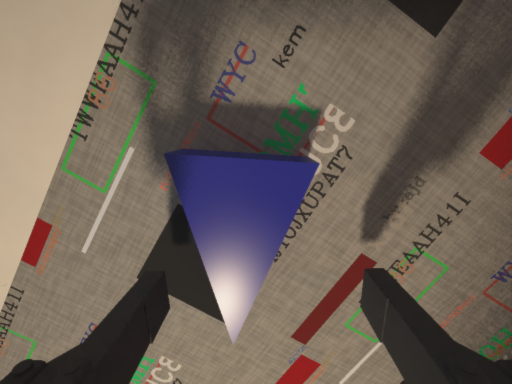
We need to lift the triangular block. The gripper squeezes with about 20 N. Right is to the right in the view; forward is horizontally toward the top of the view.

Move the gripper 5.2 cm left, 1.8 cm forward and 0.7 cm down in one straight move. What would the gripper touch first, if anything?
The triangular block

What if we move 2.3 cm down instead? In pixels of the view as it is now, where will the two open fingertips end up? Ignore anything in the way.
(181, 264) and (346, 262)

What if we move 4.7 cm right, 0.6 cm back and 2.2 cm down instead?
(257, 275) and (423, 273)
